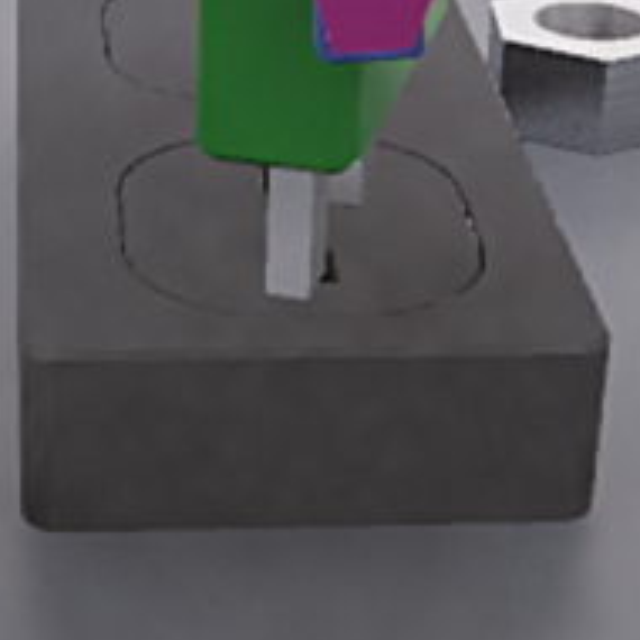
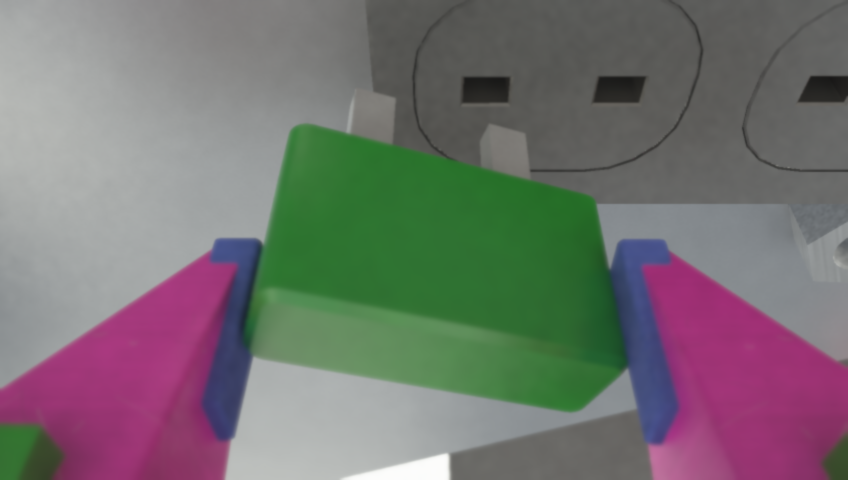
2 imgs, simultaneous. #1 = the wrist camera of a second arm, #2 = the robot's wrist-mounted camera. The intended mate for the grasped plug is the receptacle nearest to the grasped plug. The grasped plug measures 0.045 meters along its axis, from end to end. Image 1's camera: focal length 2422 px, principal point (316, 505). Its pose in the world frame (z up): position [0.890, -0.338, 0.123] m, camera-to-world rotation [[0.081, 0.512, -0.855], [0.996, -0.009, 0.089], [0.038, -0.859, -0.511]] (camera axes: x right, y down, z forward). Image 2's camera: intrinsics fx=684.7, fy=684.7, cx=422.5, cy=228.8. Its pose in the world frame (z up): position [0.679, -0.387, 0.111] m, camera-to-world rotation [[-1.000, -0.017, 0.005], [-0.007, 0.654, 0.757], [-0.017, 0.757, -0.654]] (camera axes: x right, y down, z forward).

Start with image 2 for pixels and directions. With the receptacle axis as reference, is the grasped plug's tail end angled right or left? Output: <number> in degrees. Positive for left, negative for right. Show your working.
Tip at (439, 118)
30 mm back along its center line: (438, 266)
If it were straight, that would be at (438, 266)
The difference has a component of 0.0 px right
At about 7.54 px/mm, that's 0.0 / 7.54 = 0.0 mm
Its tail end leans asin(0.0 / 30) = 0° that way
=> 0
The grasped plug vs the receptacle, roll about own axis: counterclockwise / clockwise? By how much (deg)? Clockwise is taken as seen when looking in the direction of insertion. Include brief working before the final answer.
Across its tip, its midline runs from (353, 95) to (519, 140)
Matched to the receptacle, that would run from (351, 118) to (527, 118)
So it's rolled about 19° clockwise
=> 19° clockwise
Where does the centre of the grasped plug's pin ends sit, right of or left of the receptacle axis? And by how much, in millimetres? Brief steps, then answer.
Tip at (439, 118), receptacle at (552, 91)
Gap along the axis ≈ 6.3 mm
Pushed straight in, it lands at (439, 93)
Its miss has a component of 113.5 px left
Scale that way ≈ 6.07 px/mm
Offset = 113.5 / 6.07 = 18.7 mm
=> 18.7 mm left
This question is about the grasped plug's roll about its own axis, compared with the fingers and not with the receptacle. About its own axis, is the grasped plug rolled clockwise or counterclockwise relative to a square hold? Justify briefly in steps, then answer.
Across its tip, its midline runs from (353, 95) to (519, 140)
Square in the fingers, that would run from (351, 118) to (527, 118)
So it's rolled about 19° clockwise
=> clockwise
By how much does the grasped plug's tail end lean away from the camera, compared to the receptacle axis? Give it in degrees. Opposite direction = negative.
0
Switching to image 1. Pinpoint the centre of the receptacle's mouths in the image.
(297, 219)
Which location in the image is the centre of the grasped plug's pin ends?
(322, 239)
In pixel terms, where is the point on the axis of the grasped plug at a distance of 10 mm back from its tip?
(326, 142)
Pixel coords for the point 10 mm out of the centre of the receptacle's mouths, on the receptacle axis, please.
(300, 129)
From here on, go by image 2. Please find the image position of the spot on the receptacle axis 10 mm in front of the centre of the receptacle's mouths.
(559, 131)
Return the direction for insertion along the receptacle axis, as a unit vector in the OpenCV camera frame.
[0.02, -0.76, 0.65]
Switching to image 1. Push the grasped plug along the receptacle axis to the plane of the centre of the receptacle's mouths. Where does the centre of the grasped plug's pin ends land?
(319, 298)
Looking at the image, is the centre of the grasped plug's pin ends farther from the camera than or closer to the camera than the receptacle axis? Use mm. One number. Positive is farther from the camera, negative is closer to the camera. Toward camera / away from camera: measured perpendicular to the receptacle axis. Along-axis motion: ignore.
-18.7
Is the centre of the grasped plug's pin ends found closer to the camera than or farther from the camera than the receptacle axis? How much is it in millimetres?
18.7 mm closer
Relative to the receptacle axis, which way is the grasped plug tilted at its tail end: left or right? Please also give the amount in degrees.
0°
